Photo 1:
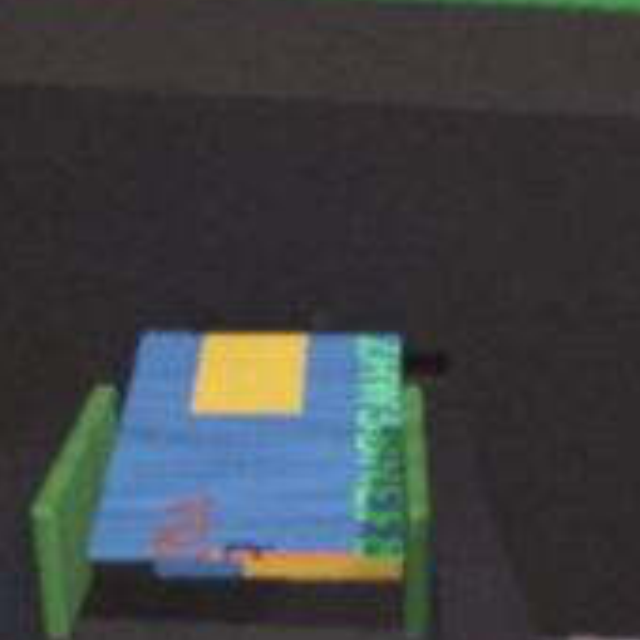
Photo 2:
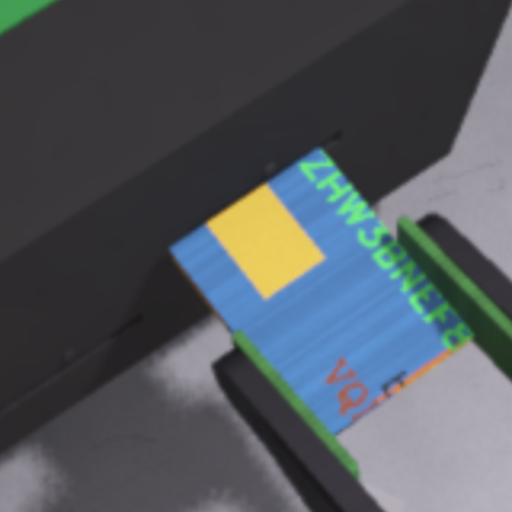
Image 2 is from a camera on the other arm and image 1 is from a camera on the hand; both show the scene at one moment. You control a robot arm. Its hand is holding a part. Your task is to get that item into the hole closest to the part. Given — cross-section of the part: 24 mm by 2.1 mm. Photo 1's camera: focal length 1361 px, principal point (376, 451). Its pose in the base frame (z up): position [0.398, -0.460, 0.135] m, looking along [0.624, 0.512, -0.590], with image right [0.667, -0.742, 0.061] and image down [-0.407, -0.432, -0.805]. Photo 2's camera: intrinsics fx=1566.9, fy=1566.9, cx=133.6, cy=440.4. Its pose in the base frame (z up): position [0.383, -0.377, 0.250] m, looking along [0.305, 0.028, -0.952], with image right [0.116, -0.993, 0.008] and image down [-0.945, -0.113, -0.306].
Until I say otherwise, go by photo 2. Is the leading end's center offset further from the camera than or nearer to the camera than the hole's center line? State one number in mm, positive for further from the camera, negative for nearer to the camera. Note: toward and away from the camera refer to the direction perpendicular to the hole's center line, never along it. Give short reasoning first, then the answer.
Photo 2: leading end at (244, 200), hole at (265, 185)
Photo 1: leading end at (271, 343), hole at (318, 361)
Let g be the gap along the axis, d the offset away from photo 2's camera, and s the offset to the right in photo 2
s ≈ -3.3 mm
In photo 2 it looks -0.2 mm out along the axis: 0.95 g + 0.32 d = -0.2
In photo 1 it looks -1.5 mm out along the axis: 0.54 g + 0.79 d - 0.3 s = -1.5
Solving: g = 1.1 mm, d = -3.9 mm
Answer: -3.9

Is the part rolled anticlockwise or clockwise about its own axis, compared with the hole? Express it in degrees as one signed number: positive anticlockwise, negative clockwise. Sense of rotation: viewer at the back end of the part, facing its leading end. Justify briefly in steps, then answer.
Across its leading end, its midline runs from (168, 251) to (318, 150)
Matched to the hole, that would run from (168, 249) to (317, 152)
So it's rolled about 3° anticlockwise
Answer: 3

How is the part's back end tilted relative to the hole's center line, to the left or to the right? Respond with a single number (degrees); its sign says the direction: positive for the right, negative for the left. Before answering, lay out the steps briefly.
Leading end at (244, 200)
30 mm back along its center line: (386, 379)
If it were straight, that would be at (388, 378)
The difference has a component of 2.0 px to the left
At about 8.11 px/mm, that's 2.0 / 8.11 = 0.2 mm
Its back end leans asin(0.2 / 30) = 0° that way
Answer: 0

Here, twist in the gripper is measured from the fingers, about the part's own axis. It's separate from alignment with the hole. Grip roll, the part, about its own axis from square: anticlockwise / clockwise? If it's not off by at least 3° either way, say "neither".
neither
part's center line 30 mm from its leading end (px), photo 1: (248, 551)
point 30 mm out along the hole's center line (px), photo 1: (307, 566)
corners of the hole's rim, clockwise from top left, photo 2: (189, 230), (340, 131), (337, 141), (188, 239)
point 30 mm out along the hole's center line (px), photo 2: (407, 359)
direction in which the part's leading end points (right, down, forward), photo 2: [-0.58, -0.78, 0.24]
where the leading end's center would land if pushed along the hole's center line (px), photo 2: (239, 194)
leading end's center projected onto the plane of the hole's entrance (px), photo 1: (272, 337)
